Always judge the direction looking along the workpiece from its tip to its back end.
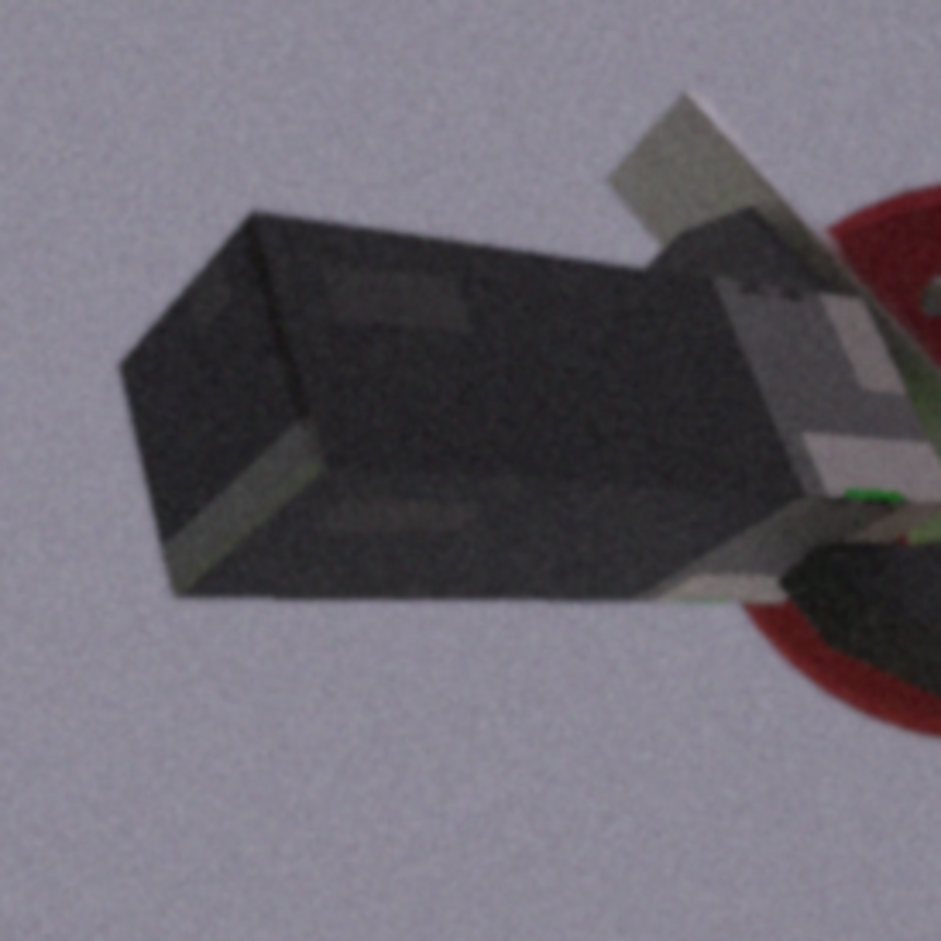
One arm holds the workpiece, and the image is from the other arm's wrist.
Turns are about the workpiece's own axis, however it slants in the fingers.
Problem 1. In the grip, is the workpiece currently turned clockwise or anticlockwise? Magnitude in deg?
12° clockwise
